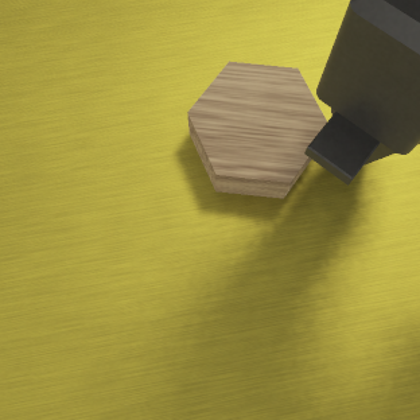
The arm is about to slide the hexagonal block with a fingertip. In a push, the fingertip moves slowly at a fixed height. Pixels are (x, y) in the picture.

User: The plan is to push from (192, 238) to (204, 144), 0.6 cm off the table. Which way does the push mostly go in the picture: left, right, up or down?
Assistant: up

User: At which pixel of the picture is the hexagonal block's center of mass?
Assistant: (256, 130)

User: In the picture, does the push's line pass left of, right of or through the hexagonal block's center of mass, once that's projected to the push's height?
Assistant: Left of it

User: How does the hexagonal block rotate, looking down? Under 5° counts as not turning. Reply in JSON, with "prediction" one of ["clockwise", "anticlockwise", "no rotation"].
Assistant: {"prediction": "clockwise"}
